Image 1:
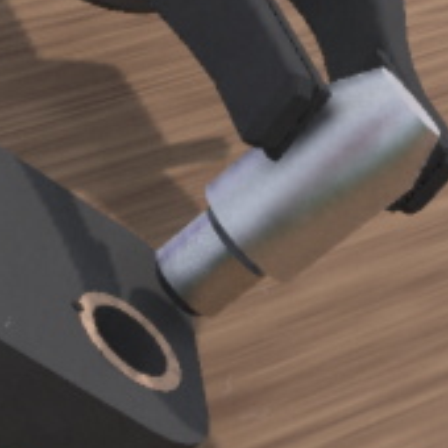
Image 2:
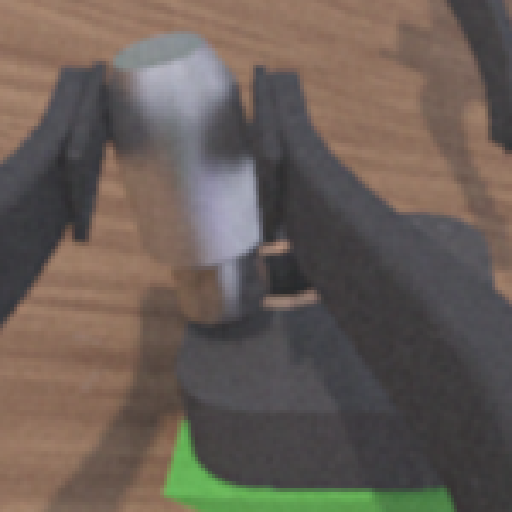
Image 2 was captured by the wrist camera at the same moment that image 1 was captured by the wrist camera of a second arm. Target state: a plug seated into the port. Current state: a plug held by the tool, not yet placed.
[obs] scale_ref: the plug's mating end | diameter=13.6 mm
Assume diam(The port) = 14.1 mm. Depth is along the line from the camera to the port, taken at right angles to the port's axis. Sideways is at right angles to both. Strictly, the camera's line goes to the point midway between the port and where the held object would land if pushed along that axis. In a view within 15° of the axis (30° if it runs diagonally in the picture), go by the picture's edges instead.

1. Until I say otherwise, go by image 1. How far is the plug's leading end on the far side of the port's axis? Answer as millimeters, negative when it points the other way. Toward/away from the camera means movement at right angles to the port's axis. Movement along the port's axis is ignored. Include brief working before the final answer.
Image 1: tip at [176, 291], port at [130, 340]
Image 2: tip at [228, 306], port at [286, 272]
Let g be the gap along the axis, d the offset away from image 1's camera, and s the offset downward in image 1
s ≈ -0.3 mm
In image 1 it looks 10.3 mm out along the axis: 0.91 g + 0.42 d = 10.3
In image 2 it looks -4.4 mm out along the axis: 0.83 g - 0.46 d + 0.33 s = -4.4
Solving: g = 3.8 mm, d = 16.2 mm
So: 16.2
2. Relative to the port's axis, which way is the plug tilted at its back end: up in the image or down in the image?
down
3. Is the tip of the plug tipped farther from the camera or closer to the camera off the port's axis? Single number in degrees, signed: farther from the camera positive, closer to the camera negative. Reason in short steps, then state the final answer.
Tip at [176, 291]
30 mm back along its center line: [337, 160]
If it were straight, that would be at [320, 147]
The difference has a component of 3.8 px farther from the camera
At about 1.75 px/mm, that's 3.8 / 1.75 = 2.2 mm
Its back end leans asin(2.2 / 30) = 4° that way, so its tip points closer to the camera
So: -4
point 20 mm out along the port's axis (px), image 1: [226, 245]
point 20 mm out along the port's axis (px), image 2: [277, 166]
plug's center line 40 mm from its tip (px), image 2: [161, 65]
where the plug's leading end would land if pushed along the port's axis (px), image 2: [230, 326]
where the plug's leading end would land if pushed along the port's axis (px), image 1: [159, 307]
